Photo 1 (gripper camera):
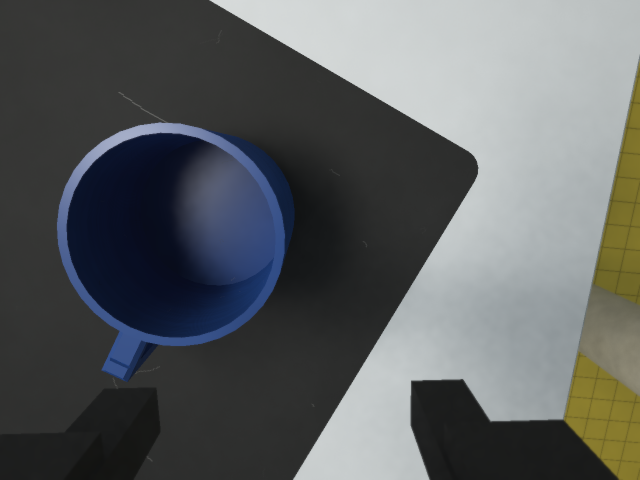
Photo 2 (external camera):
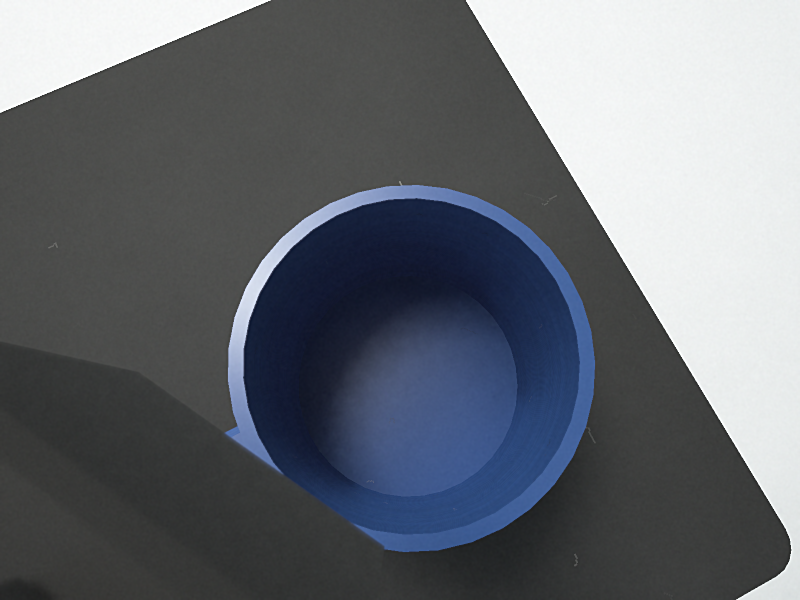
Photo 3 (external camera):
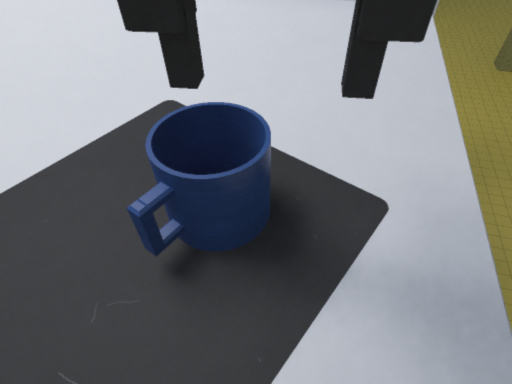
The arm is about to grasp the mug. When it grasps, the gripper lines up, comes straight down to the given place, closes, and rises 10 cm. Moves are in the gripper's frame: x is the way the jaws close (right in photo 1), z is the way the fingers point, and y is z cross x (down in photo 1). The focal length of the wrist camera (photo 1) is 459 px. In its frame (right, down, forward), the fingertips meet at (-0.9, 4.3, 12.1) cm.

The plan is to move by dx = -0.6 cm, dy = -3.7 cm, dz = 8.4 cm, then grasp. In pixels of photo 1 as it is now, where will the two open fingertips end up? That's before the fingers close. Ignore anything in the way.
(202, 222) and (356, 219)

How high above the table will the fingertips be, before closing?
5.1 cm

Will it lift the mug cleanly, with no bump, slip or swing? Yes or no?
Yes

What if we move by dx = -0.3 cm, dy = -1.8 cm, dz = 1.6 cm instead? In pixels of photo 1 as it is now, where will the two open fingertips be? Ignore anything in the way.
(160, 321) and (387, 315)
